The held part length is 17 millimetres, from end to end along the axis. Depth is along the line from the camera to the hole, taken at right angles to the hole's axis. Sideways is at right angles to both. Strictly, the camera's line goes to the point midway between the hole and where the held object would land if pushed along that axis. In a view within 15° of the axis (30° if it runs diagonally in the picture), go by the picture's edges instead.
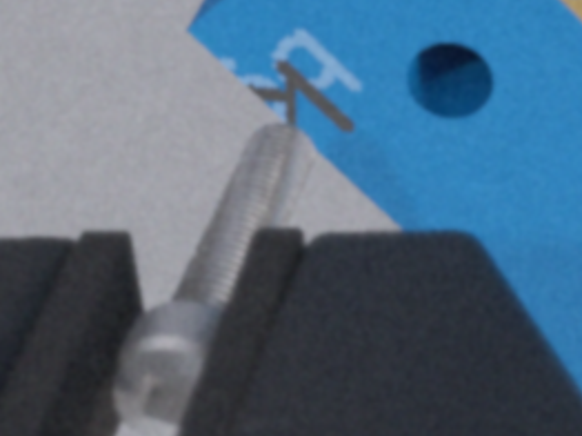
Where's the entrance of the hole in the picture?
(450, 80)
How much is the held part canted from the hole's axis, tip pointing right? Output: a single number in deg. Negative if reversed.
0
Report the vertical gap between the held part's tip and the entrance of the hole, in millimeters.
6.3 mm
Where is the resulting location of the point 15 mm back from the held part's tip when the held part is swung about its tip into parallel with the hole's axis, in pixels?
(188, 362)
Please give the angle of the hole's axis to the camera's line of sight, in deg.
31°
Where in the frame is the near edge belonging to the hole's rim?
(464, 44)
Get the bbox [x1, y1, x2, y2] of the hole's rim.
[406, 41, 493, 118]
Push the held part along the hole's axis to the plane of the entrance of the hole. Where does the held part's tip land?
(313, 78)
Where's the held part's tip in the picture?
(281, 150)
